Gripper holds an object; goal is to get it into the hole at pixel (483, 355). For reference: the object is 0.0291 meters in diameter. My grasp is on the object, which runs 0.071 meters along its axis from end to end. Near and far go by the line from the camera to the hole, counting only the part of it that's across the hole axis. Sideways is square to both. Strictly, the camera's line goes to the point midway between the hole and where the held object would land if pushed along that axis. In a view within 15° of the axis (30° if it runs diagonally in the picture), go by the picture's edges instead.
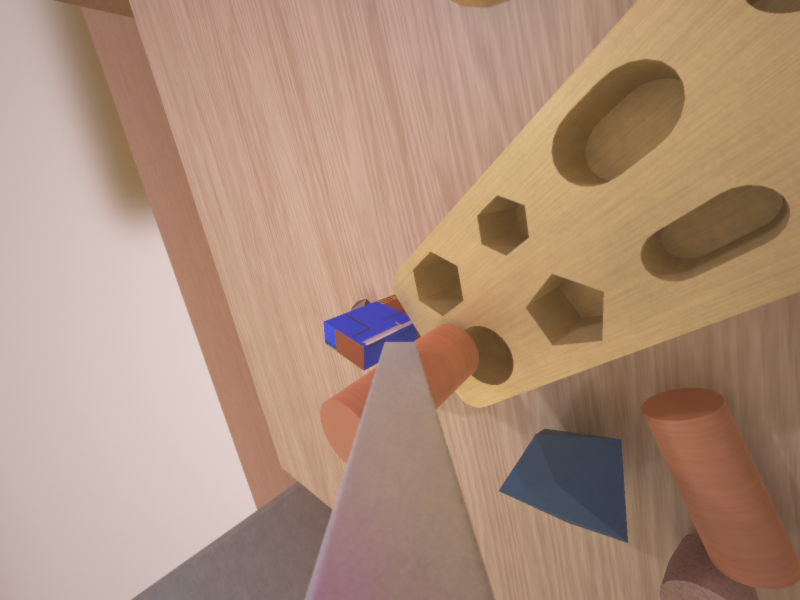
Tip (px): [452, 350]
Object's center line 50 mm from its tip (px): [387, 404]
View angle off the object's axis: 42°
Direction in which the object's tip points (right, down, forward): [0.63, -0.31, 0.71]
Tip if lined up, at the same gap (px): [482, 357]
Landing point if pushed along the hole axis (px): [454, 349]
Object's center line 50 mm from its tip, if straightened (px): [378, 398]

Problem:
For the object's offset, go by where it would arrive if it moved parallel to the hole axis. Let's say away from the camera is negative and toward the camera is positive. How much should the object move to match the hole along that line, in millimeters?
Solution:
+13.7 mm

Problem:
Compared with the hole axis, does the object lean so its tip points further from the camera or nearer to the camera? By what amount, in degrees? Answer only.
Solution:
Further, 3°

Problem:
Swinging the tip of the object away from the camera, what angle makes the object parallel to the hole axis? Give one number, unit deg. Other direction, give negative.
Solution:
-3

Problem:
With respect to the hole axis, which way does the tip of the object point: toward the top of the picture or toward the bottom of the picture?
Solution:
Up

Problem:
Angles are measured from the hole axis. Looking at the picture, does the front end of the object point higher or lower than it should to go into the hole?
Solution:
higher
